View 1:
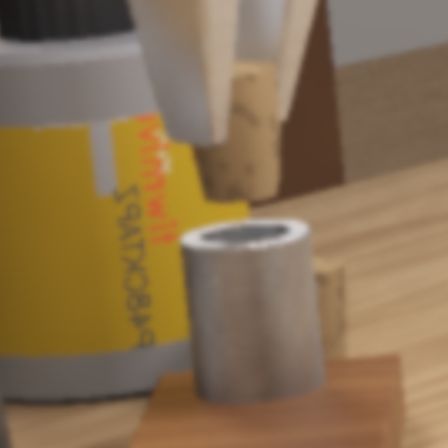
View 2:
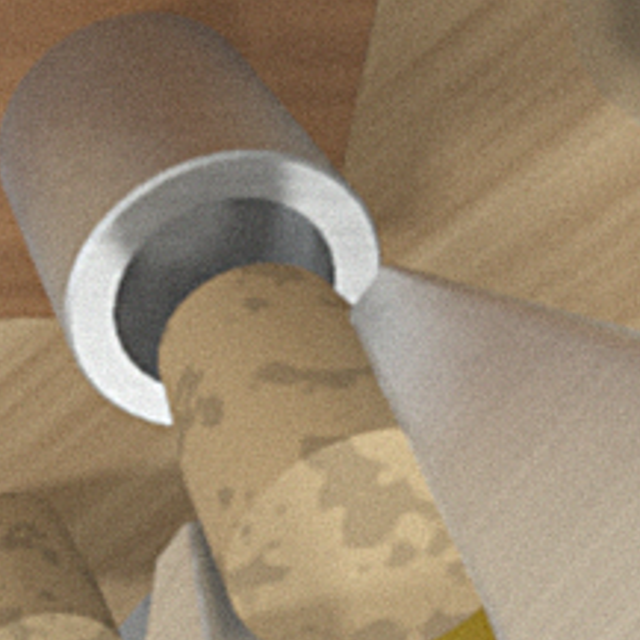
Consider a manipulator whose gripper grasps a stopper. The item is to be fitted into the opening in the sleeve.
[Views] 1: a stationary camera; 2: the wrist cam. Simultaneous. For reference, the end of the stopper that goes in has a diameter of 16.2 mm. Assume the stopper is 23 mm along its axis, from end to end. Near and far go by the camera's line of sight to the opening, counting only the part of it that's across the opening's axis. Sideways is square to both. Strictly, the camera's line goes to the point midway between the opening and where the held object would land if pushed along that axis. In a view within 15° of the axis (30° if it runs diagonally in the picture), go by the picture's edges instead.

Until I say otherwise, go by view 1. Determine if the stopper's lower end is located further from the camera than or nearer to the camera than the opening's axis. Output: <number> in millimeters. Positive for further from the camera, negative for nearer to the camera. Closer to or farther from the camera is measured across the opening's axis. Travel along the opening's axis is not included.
0.0
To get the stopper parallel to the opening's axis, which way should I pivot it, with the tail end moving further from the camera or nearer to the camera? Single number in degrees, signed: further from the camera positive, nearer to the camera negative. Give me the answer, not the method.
0
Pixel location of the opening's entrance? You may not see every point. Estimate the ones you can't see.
(244, 233)
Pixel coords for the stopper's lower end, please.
(241, 195)
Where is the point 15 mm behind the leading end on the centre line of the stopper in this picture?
(232, 114)
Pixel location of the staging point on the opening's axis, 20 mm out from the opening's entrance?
(233, 125)
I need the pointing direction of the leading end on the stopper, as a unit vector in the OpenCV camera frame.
[0.05, 0.98, 0.20]
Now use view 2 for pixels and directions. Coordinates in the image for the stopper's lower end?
(252, 346)
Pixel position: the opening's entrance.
(223, 298)
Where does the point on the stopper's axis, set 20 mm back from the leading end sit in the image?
(354, 516)
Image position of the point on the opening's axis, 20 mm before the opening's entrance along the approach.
(315, 451)
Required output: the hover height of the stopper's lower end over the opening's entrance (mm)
7.0 mm
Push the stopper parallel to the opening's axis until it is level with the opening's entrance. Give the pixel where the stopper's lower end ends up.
(223, 298)
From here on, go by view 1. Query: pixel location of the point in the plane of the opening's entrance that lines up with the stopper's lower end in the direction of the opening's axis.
(244, 233)
